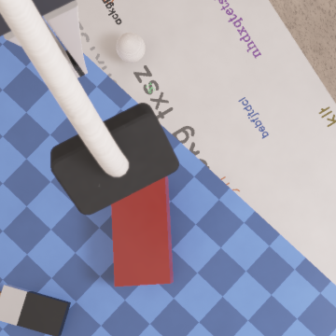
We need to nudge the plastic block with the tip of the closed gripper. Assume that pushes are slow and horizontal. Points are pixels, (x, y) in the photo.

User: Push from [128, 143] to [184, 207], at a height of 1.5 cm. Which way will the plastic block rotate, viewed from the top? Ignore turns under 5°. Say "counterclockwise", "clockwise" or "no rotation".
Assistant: clockwise
